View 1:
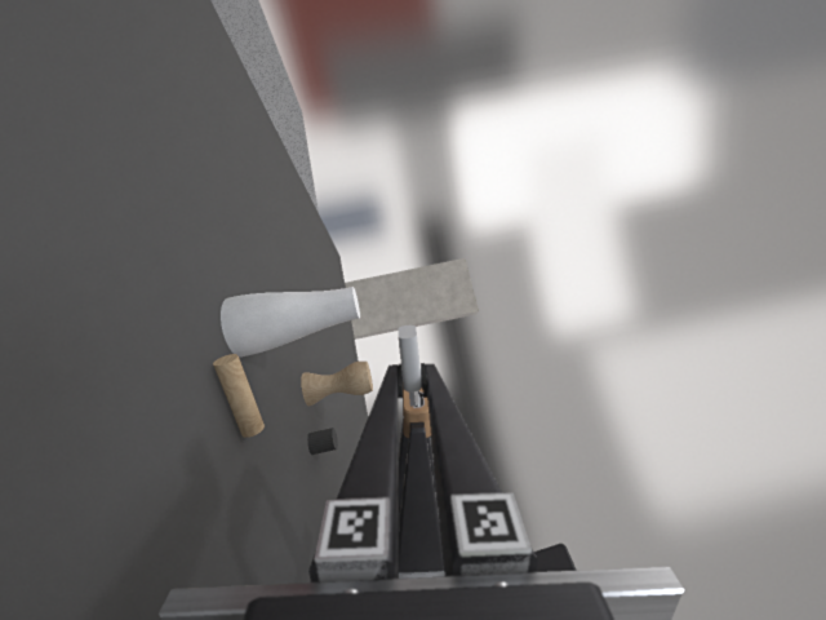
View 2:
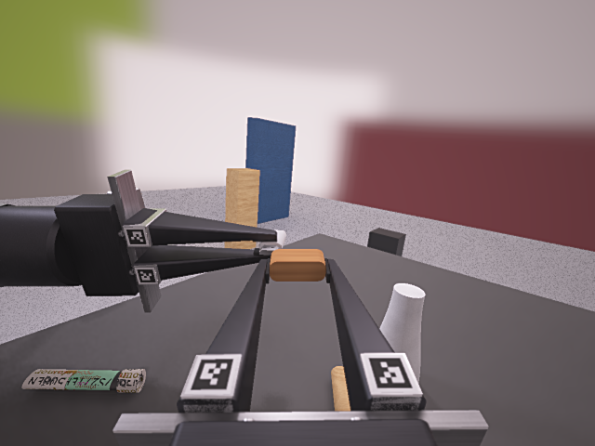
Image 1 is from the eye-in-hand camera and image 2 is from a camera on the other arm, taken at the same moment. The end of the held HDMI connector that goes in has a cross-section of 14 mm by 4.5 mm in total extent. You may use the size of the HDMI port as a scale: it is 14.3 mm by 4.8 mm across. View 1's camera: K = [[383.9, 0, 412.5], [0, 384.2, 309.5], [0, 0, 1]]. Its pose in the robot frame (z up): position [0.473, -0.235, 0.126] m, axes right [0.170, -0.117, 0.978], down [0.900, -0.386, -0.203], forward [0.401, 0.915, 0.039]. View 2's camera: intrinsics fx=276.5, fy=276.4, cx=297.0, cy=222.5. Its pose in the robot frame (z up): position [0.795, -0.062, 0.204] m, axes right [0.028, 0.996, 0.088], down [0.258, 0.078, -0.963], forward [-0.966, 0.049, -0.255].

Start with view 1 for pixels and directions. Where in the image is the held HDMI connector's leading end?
(414, 399)
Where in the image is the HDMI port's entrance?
(418, 399)
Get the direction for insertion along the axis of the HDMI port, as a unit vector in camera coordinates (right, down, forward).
[0.02, 0.92, 0.39]
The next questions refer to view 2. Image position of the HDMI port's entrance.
(287, 256)
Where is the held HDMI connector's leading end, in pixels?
(268, 252)
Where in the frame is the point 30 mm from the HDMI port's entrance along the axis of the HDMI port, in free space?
(288, 238)
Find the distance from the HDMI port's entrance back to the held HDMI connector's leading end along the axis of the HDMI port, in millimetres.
11
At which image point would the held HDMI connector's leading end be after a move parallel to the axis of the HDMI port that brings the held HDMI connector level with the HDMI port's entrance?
(266, 260)
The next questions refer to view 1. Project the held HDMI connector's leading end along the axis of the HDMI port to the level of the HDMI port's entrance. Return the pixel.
(414, 416)
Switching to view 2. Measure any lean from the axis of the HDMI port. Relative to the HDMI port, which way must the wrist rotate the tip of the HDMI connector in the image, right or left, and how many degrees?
Right, 7 degrees
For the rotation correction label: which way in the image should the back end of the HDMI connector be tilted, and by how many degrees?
Left, 7°
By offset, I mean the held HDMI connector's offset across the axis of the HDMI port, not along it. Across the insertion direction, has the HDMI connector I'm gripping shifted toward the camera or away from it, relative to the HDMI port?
It has shifted away from the camera.
